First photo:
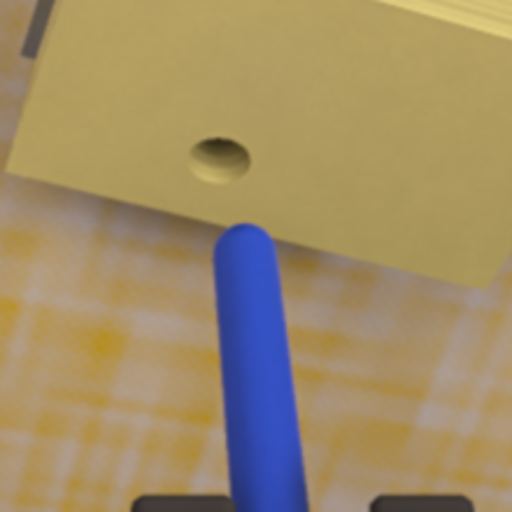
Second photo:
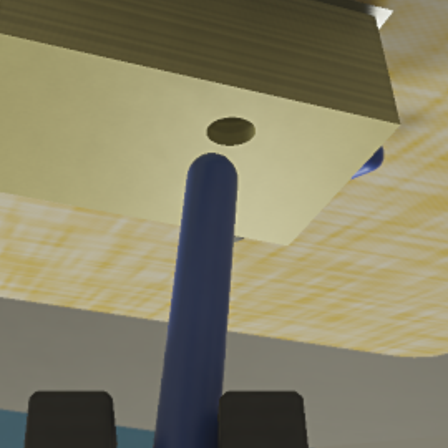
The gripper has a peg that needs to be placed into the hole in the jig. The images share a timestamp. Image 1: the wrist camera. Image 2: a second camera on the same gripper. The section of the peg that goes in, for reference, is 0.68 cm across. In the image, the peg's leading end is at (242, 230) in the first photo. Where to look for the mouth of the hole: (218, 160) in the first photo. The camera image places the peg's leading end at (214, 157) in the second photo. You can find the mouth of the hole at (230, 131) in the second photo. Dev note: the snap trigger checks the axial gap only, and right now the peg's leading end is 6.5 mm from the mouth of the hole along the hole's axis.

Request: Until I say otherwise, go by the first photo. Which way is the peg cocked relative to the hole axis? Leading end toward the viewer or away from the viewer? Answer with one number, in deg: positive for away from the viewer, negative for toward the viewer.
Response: -1
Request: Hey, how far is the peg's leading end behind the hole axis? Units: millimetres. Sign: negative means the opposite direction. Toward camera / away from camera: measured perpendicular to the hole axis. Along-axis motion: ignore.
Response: +3
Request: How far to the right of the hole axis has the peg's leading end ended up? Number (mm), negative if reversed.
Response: +3
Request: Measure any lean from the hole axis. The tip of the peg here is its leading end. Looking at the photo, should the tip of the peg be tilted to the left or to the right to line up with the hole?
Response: To the right.
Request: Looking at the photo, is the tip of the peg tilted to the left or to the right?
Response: To the left.
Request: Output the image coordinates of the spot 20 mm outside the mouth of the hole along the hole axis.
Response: (206, 318)
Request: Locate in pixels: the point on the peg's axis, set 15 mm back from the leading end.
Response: (255, 358)
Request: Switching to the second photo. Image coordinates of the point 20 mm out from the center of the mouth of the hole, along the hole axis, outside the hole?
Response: (239, 268)
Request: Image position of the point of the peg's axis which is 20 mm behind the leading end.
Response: (200, 303)
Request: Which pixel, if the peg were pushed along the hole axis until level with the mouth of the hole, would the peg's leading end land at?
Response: (212, 116)
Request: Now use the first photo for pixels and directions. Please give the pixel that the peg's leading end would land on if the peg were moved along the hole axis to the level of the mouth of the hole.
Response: (244, 183)
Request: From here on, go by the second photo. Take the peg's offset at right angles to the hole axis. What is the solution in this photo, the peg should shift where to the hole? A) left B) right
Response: B
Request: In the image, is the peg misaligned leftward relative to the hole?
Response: Yes
